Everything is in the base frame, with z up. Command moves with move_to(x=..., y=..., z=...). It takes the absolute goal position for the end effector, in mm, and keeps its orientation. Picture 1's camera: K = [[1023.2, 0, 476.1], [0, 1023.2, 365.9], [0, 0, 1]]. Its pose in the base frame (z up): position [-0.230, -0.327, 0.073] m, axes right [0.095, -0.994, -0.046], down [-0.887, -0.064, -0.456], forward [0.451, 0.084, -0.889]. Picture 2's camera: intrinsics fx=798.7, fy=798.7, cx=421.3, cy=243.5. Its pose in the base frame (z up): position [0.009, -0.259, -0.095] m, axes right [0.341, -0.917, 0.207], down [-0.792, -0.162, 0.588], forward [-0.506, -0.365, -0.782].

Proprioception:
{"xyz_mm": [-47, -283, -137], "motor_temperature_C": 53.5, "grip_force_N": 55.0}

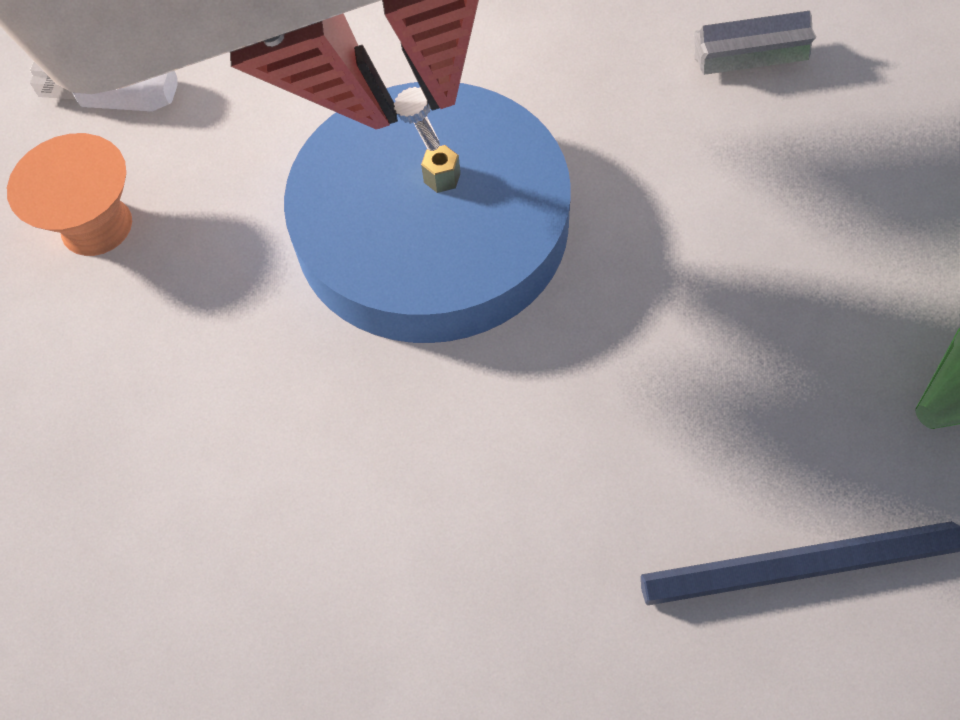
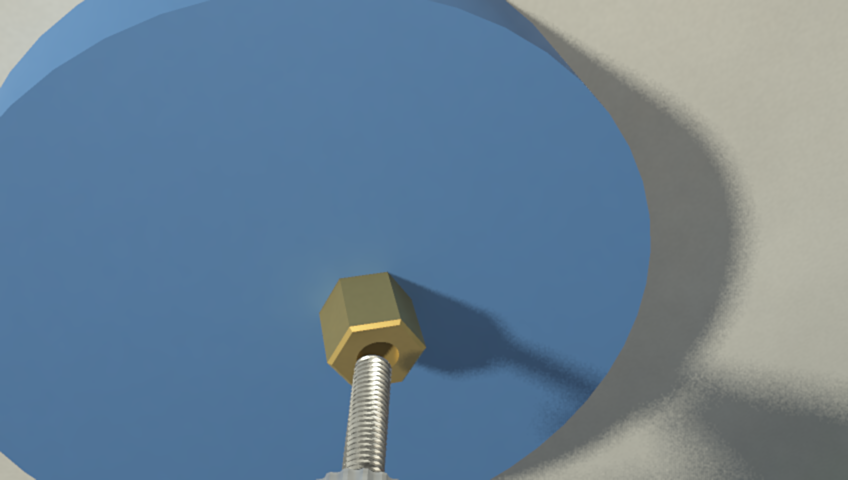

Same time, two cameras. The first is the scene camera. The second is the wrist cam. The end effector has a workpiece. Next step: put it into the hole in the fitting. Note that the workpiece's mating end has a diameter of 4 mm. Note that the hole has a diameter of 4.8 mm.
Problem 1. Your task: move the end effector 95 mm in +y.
move_to(x=-47, y=-188, z=-137)
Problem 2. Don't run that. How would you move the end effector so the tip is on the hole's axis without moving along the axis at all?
move_to(x=-49, y=-285, z=-137)
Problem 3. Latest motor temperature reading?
53.5 C
